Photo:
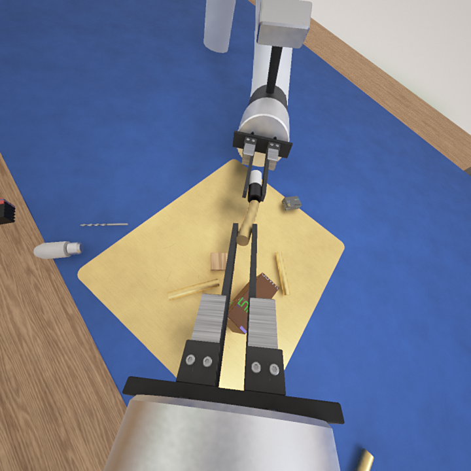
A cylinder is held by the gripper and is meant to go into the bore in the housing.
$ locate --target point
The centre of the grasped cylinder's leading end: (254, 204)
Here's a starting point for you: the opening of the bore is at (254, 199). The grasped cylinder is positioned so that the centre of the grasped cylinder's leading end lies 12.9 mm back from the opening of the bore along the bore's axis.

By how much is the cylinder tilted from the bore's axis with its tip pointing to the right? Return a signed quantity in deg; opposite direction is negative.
7

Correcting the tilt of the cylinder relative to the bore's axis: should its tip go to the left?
Yes

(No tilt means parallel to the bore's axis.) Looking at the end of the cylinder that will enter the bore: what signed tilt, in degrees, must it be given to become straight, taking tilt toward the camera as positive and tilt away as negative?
19°

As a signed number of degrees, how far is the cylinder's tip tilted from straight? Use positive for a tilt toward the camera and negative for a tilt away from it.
-19°

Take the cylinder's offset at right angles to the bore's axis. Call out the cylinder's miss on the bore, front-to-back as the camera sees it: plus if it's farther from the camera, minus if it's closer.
-5 mm

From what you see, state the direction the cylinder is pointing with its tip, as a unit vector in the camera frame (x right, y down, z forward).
[0.23, -0.57, 0.79]

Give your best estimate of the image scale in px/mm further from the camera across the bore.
0.6

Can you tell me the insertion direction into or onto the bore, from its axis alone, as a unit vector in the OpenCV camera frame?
[0.09, -0.82, 0.56]

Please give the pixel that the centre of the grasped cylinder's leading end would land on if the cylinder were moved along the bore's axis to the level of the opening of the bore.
(254, 196)
